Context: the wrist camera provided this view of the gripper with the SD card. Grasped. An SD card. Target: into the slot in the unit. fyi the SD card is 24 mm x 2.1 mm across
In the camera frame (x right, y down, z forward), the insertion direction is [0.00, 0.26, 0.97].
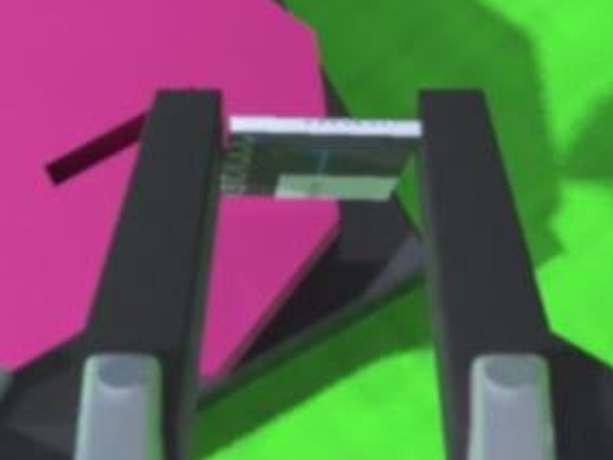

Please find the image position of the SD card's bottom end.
(304, 191)

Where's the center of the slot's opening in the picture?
(124, 136)

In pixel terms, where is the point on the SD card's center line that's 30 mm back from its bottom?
(324, 130)

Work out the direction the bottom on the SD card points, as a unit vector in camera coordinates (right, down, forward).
[-0.10, 0.31, 0.94]

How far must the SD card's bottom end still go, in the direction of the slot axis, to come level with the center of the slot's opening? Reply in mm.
7.7 mm

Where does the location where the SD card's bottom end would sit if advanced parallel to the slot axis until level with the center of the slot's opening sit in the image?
(305, 201)

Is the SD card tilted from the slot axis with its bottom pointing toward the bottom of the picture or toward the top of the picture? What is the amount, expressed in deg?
Down, 3°

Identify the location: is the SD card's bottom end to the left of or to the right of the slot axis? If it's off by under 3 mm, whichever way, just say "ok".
Right

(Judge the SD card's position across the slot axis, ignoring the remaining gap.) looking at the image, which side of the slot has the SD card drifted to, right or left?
right

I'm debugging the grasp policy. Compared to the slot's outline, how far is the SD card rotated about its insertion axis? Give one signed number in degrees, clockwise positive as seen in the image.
30°

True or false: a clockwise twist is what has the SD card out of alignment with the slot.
True

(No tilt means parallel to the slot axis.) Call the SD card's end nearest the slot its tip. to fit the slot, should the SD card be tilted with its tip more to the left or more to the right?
right

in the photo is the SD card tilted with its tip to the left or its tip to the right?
left

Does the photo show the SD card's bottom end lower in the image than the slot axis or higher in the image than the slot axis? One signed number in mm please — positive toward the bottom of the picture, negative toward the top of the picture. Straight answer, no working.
10.1

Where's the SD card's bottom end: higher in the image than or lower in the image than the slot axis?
Lower
